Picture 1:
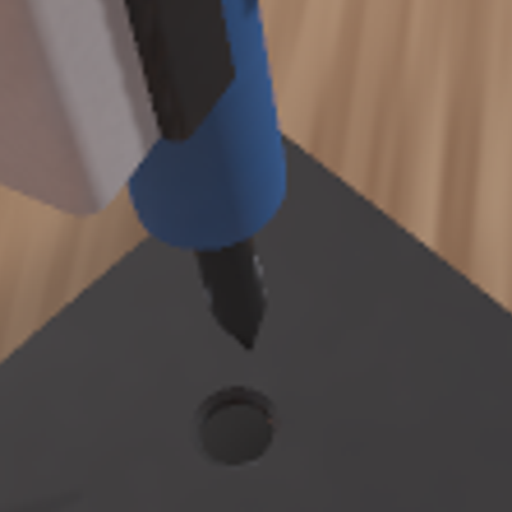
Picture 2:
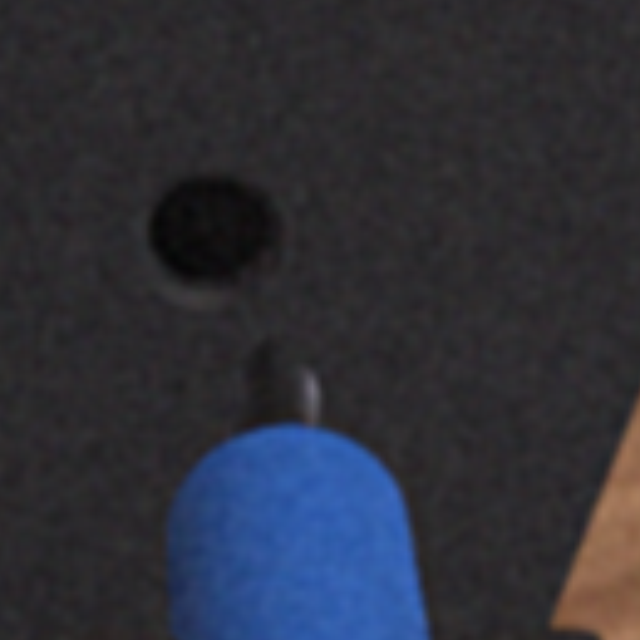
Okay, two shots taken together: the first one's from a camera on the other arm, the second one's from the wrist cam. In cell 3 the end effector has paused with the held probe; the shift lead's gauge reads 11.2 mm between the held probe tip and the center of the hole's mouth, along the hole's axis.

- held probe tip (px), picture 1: (249, 347)
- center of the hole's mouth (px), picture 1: (235, 427)
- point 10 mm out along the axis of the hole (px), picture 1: (225, 374)
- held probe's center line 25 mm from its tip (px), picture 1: (204, 166)
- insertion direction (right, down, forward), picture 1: [-0.04, 0.42, 0.91]
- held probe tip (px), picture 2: (266, 345)
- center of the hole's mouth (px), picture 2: (208, 240)
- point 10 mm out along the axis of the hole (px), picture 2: (216, 319)
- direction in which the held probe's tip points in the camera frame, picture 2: [-0.01, -0.52, 0.85]
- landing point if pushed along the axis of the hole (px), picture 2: (255, 254)
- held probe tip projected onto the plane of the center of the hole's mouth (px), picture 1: (258, 409)
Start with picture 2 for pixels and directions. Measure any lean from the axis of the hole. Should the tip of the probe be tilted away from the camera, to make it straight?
No
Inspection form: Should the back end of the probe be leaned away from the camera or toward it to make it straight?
The back end should be leaned 3° away from the camera.
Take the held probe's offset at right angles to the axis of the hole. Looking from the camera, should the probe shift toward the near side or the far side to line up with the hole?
Near side
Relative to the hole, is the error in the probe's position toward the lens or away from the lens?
Away from the lens
